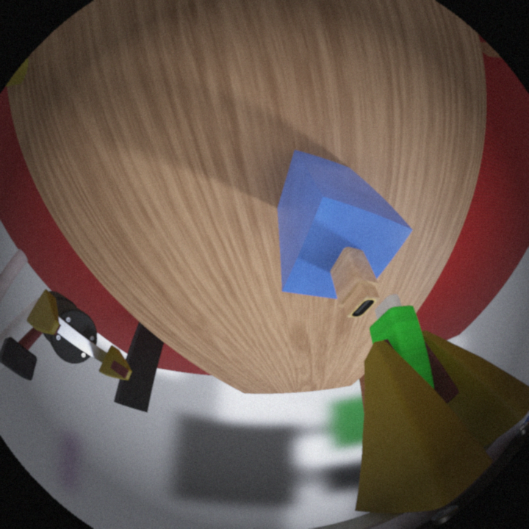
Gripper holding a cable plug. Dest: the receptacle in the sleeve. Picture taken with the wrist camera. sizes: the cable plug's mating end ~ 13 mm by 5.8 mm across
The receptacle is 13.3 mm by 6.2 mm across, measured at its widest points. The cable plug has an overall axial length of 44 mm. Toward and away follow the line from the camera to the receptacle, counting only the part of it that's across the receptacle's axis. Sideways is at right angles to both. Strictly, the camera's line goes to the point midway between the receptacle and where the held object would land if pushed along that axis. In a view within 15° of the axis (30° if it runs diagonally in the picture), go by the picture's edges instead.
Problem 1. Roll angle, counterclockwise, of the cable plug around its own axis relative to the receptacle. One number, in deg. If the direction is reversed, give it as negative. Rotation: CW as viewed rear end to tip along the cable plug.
12
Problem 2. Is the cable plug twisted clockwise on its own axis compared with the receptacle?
no
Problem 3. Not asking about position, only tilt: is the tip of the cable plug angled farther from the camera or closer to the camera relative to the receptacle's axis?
closer
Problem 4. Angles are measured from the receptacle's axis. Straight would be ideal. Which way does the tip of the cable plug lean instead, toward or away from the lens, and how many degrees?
Toward the lens, 5°
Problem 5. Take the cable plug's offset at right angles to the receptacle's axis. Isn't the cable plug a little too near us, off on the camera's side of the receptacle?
Yes
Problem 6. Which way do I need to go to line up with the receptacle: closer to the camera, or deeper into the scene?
Deeper into the scene.
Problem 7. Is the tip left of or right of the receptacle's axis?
right
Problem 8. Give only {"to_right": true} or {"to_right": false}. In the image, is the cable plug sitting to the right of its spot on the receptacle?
{"to_right": true}
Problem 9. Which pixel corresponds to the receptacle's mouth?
(362, 308)
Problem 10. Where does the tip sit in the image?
(386, 303)
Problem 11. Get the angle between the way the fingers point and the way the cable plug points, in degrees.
25°
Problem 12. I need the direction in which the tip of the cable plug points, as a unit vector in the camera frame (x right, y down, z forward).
[0.03, -0.77, 0.64]
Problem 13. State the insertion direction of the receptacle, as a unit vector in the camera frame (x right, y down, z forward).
[0.02, -0.69, 0.72]
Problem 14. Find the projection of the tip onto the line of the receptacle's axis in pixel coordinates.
(366, 321)
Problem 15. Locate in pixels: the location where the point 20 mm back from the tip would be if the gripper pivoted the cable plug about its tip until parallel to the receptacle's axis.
(402, 350)
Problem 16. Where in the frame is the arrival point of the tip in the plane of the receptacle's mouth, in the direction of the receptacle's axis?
(380, 289)
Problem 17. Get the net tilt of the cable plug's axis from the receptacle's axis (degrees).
6°
